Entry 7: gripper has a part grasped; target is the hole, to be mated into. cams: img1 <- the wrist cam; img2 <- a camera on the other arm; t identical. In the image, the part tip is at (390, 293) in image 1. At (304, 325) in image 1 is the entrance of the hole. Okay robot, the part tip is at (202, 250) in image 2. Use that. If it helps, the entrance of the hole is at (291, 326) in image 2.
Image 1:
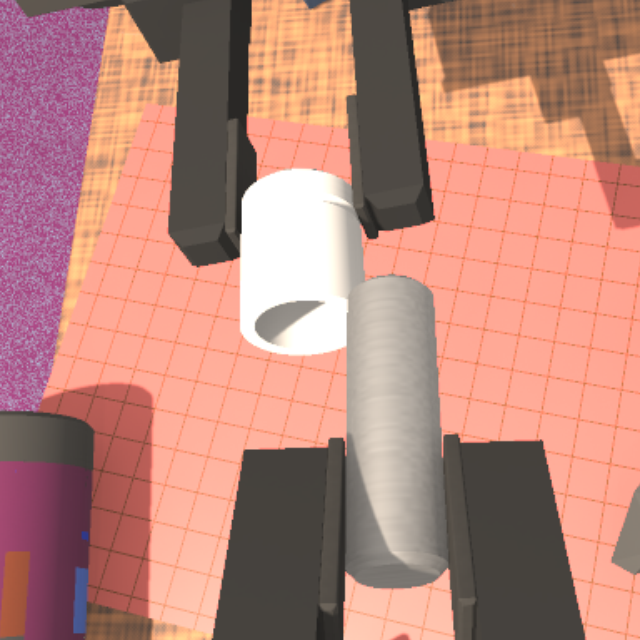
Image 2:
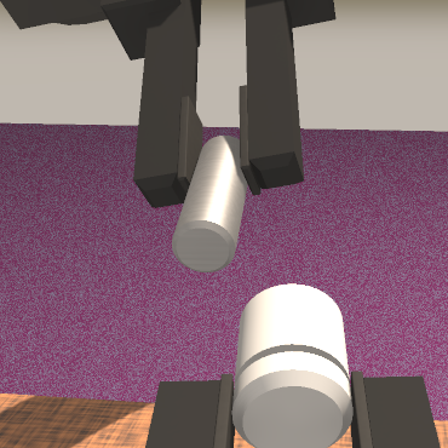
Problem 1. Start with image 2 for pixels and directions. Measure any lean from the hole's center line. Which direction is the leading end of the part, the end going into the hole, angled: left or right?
left
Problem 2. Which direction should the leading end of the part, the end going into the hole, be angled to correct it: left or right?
right
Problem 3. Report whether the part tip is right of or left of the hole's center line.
Left
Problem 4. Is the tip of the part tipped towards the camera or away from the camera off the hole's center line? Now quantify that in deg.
Away, 2°
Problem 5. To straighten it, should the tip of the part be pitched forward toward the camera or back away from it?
The tip should be pitched forward toward the camera.
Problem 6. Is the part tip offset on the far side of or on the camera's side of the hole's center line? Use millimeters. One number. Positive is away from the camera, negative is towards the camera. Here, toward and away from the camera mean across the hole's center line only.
-11.8
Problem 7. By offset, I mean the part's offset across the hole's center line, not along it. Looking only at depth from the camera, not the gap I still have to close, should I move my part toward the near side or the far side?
Toward the far side.
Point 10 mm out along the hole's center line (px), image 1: (306, 386)
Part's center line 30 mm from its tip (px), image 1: (395, 514)
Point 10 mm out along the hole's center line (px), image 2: (291, 294)
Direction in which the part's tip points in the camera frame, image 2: [-0.01, 0.56, -0.83]
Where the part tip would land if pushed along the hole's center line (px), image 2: (199, 266)
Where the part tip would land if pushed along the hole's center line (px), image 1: (387, 260)
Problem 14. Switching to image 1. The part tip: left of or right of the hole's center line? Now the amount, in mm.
Right, 12.3 mm
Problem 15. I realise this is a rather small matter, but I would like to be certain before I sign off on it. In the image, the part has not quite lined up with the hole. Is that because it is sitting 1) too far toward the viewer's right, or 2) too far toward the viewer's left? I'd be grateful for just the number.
1
